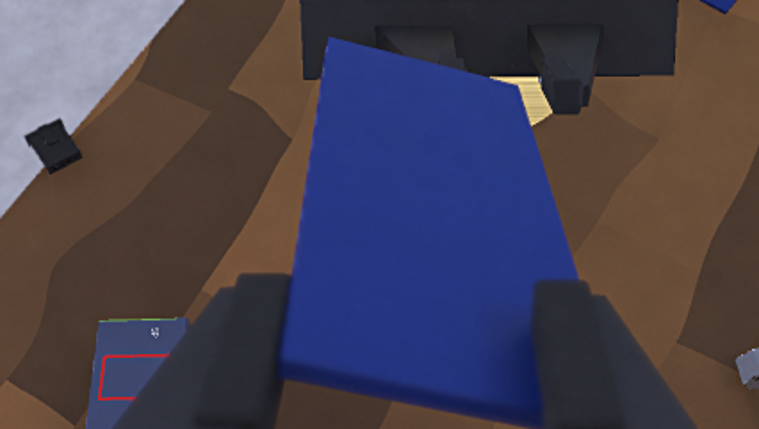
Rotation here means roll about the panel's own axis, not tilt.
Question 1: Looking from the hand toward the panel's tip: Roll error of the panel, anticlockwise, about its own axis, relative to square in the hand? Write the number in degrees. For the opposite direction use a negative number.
-14.2
